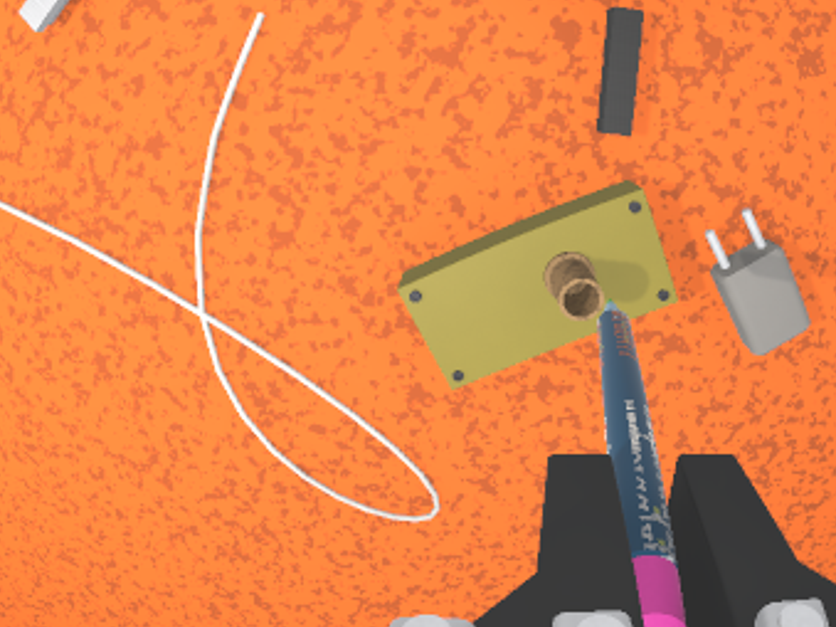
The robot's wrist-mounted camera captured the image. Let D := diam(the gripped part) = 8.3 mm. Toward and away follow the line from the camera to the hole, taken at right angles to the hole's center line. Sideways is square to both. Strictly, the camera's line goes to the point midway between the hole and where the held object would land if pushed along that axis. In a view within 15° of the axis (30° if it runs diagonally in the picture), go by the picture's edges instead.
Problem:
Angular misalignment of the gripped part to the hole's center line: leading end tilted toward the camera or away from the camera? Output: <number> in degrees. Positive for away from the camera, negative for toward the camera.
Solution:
+5
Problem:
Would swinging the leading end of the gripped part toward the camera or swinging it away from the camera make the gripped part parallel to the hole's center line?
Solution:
Toward
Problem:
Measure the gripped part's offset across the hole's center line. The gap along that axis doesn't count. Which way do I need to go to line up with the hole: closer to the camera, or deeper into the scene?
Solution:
Deeper into the scene.
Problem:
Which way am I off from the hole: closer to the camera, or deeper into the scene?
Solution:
Closer to the camera.
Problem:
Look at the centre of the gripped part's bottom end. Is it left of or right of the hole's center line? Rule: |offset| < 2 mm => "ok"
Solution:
Right
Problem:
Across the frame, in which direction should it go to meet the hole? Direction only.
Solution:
left
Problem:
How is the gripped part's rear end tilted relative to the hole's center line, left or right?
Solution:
Left
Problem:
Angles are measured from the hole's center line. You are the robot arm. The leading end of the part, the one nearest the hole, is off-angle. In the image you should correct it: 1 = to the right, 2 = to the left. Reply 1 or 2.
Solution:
2
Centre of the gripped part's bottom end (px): [609, 300]
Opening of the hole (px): [581, 300]
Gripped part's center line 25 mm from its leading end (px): [615, 335]
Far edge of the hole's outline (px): [589, 314]
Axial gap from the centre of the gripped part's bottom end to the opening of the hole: 35.9 mm
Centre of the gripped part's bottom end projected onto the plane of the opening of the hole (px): [586, 263]
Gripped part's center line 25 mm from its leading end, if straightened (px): [631, 336]
